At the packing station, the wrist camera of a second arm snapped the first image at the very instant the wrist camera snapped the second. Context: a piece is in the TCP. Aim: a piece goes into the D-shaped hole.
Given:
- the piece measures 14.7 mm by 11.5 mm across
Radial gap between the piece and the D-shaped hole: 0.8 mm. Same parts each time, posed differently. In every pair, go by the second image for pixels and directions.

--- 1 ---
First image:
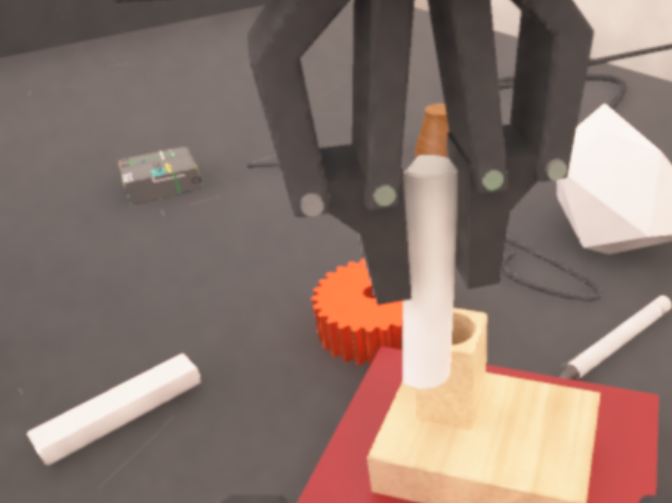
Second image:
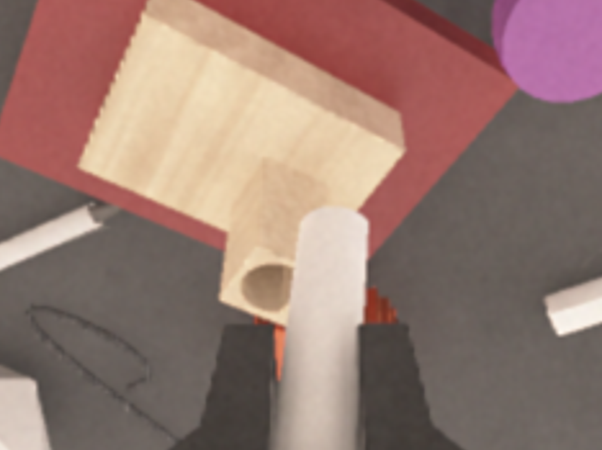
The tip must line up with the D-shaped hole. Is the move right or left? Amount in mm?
left, 13 mm

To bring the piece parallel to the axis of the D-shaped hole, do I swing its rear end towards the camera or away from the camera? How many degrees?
towards, 6 degrees

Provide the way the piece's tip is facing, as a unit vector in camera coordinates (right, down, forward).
[0.09, -0.78, 0.62]

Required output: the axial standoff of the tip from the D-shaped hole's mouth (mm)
4 mm

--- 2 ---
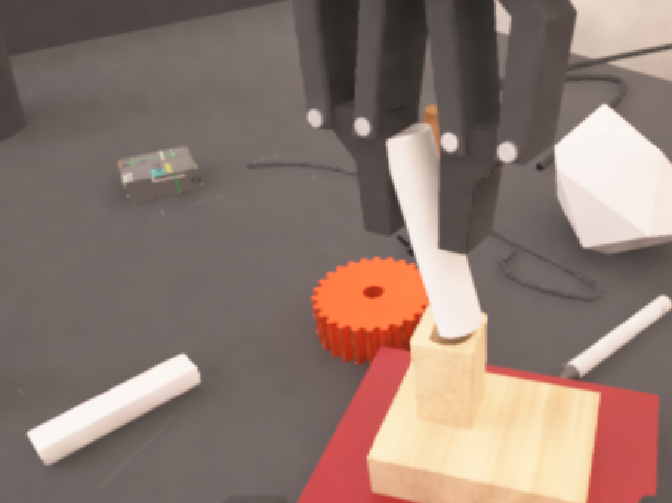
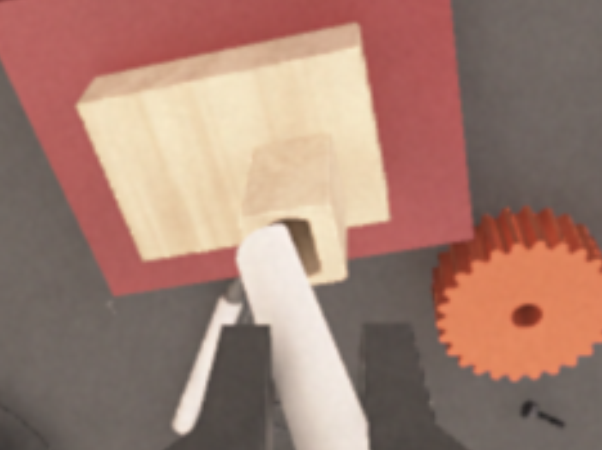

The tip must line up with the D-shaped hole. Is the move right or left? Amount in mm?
right, 5 mm

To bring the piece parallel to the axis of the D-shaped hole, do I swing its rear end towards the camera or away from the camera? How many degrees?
towards, 2 degrees

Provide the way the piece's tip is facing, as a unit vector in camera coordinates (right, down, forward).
[-0.26, -0.64, 0.72]

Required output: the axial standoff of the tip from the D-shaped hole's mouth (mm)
4 mm

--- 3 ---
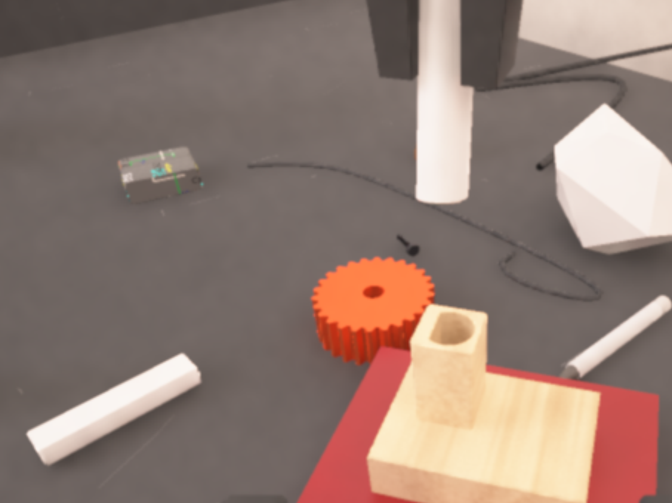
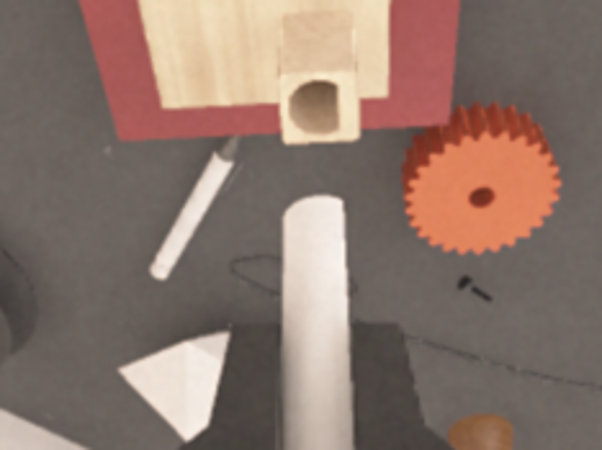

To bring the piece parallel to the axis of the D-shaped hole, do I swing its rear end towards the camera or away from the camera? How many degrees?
towards, 12 degrees

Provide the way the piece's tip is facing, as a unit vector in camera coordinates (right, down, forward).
[-0.01, -0.84, 0.54]

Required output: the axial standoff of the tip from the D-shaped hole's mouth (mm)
50 mm

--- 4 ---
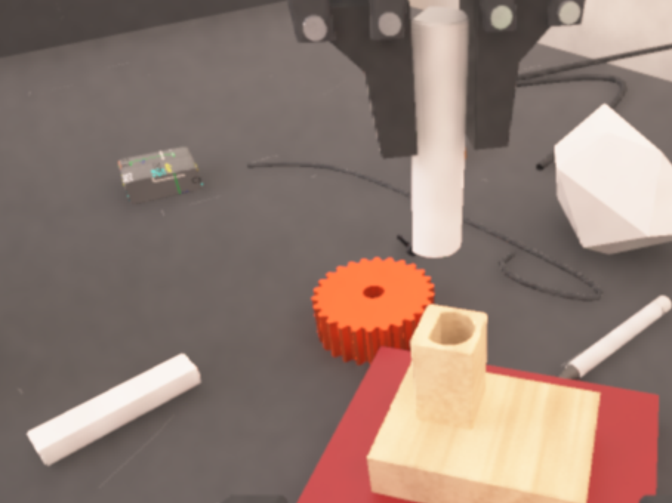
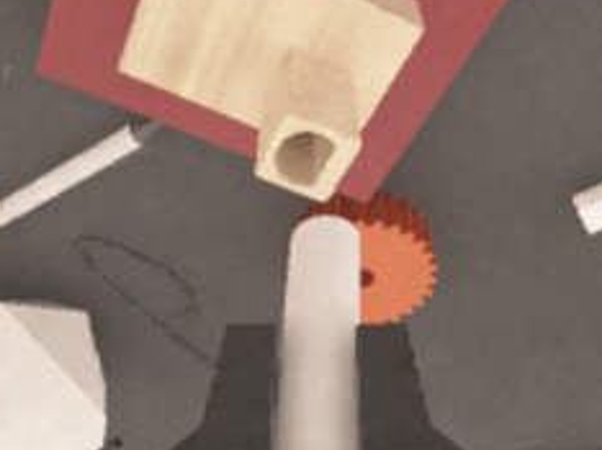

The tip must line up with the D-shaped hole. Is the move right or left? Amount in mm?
left, 4 mm

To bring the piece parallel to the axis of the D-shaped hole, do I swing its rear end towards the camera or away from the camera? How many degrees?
0 degrees

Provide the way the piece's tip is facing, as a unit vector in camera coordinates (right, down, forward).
[0.05, -0.71, 0.71]

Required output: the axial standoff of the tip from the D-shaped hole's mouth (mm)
34 mm

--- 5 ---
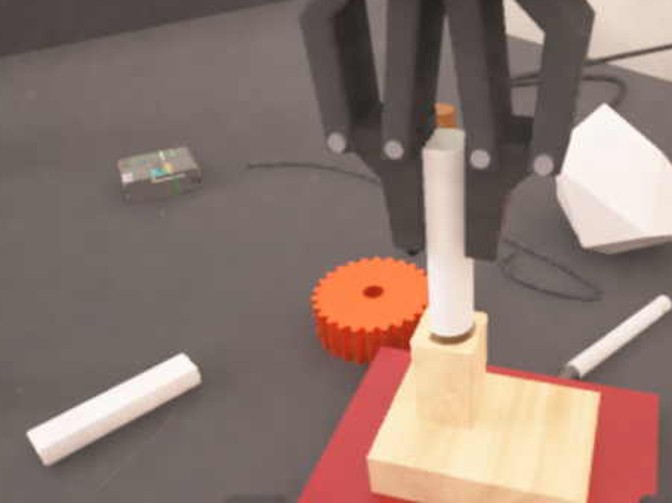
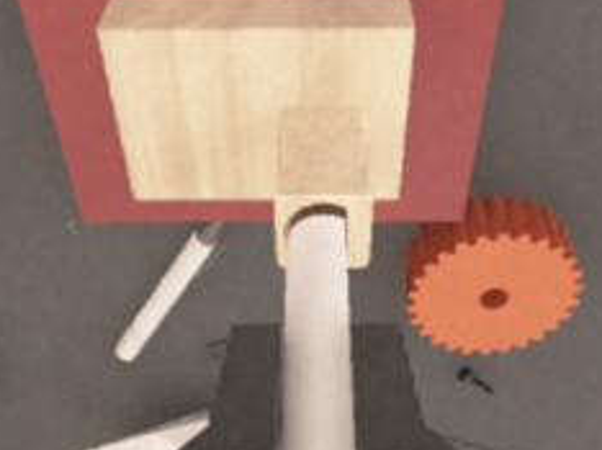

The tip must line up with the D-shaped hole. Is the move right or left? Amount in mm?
0 mm

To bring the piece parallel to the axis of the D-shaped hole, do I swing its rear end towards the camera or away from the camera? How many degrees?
0 degrees

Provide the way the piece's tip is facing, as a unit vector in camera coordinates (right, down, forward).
[0.01, -0.71, 0.70]

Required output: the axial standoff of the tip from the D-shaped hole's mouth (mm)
2 mm
